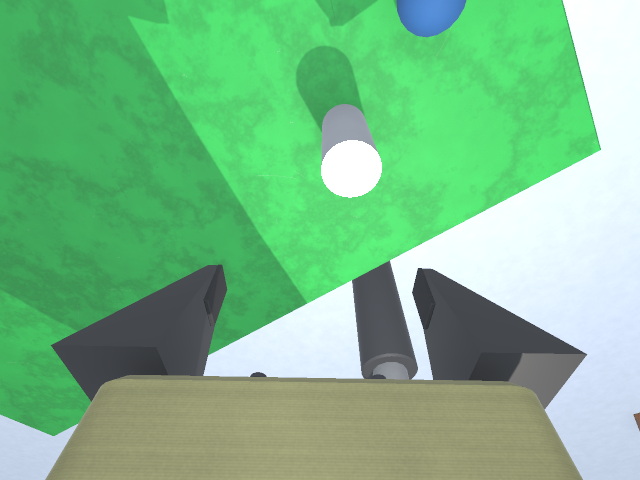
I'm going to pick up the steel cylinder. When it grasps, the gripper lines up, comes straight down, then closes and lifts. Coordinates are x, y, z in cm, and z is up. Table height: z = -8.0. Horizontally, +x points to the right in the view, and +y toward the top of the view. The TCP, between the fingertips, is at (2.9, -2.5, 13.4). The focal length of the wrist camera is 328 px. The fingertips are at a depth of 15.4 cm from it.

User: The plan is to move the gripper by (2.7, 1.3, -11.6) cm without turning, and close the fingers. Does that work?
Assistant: Yes.

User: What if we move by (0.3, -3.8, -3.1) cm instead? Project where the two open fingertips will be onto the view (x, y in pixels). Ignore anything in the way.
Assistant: (252, 290) and (397, 293)

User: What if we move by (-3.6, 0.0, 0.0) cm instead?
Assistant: (149, 276) and (338, 279)
